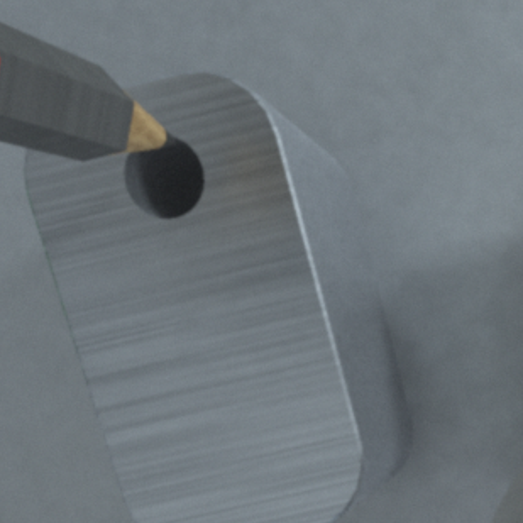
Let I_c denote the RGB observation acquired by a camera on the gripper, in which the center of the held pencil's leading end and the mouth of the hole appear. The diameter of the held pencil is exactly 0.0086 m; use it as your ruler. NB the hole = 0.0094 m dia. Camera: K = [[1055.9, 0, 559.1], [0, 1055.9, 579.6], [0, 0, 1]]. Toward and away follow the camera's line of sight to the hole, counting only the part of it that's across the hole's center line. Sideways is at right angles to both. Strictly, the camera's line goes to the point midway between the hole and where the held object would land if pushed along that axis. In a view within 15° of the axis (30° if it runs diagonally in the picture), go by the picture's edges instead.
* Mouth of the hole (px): (164, 177)
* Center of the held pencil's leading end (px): (171, 141)
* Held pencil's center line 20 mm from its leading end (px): (84, 112)
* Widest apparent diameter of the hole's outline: 86 px
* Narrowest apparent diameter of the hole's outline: 78 px
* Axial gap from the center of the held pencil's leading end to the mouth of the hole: 7 mm
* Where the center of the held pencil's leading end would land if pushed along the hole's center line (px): (192, 152)
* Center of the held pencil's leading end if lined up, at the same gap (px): (142, 167)
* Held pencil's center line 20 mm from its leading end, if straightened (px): (91, 99)
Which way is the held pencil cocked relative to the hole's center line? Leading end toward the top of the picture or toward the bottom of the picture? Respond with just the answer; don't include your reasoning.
Up
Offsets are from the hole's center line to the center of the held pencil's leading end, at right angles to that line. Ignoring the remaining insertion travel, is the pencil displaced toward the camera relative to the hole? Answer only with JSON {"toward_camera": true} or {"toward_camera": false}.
{"toward_camera": true}
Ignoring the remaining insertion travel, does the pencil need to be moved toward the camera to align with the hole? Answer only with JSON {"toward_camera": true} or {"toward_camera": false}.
{"toward_camera": false}
